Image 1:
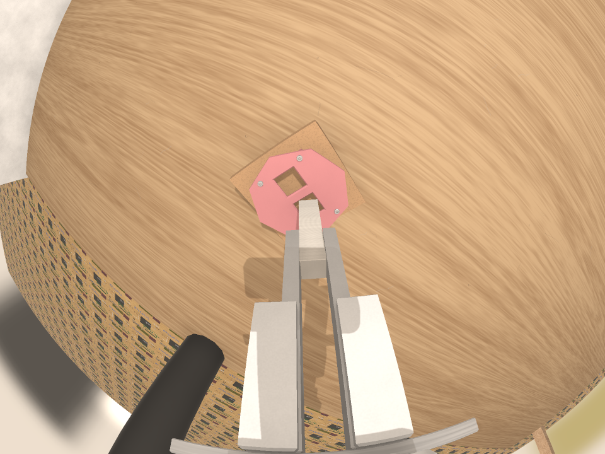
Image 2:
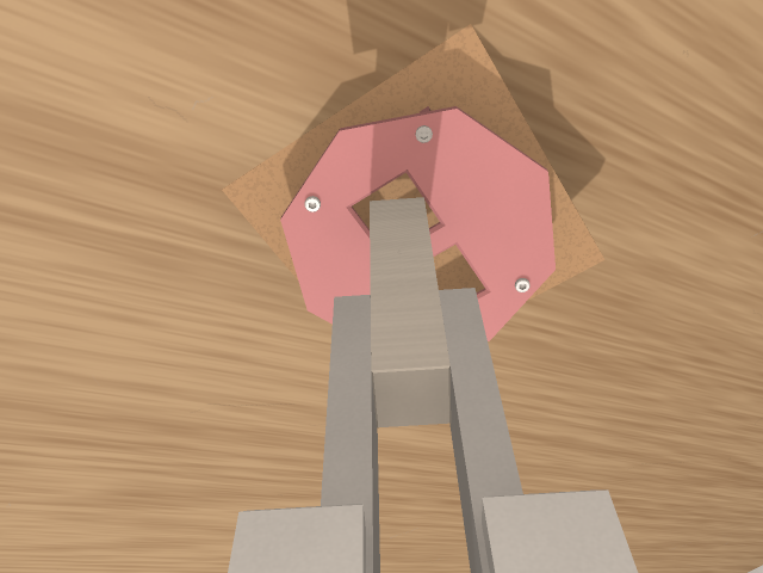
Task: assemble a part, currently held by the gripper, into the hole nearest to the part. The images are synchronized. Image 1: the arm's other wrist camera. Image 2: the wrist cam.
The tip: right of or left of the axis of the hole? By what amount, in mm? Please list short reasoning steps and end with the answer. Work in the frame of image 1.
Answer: Tip at (308, 207), hole at (308, 207)
Gap along the axis ≈ 2.5 mm
Pushed straight in, it lands at (308, 206)
Its miss has a component of 0.5 px left
Scale that way ≈ 1.21 px/mm
Offset = 0.5 / 1.21 = 0.4 mm
Final answer: left, 0.4 mm

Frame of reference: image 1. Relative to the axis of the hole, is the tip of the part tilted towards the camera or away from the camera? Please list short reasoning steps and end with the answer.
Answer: If it were straight, the part would be seen about 31° from end-on
It's seen about 29° from end-on
Its tail end leans 31 - 29 = 2° towards the camera, so its tip points away from the camera
Final answer: away

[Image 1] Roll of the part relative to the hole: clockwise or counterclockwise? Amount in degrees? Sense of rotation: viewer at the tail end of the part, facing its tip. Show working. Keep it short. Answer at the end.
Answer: Across its tip, its midline runs from (299, 208) to (317, 207)
Matched to the hole, that would run from (300, 212) to (316, 203)
So it's rolled about 30° clockwise
Final answer: clockwise, 30°

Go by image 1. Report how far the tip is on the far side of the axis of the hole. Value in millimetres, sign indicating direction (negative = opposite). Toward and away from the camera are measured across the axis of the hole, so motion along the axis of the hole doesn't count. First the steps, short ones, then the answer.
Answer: Image 1: tip at (308, 207), hole at (308, 207)
Image 2: tip at (398, 222), hole at (396, 216)
Let g be the gap along the axis, d the offset away from image 1's camera, and s the offset to the right in image 1
s ≈ -0.4 mm
In image 1 it looks 0.5 mm out along the axis: 0.52 g + 0.86 d = 0.5
In image 2 it looks 1.8 mm out along the axis: 0.43 g - 0.9 d + 0.05 s = 1.8
Solving: g = 2.4 mm, d = -0.9 mm
Final answer: -0.9

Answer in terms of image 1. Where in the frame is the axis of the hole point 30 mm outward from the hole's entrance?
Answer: (311, 228)

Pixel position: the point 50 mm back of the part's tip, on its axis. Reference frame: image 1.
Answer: (311, 245)

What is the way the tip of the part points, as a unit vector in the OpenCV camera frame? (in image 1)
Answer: [-0.02, -0.55, 0.83]

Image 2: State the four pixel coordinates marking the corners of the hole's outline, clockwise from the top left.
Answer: (350, 208), (406, 173), (441, 224), (386, 256)

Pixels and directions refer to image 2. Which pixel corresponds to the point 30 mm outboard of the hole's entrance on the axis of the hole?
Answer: (398, 268)

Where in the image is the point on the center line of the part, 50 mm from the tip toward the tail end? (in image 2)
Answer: (406, 328)

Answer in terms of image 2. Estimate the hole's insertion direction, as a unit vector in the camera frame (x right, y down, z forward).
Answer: [0.00, -0.52, 0.85]

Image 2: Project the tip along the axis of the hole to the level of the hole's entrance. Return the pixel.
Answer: (397, 218)

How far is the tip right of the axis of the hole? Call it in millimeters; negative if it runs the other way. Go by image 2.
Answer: +0.5
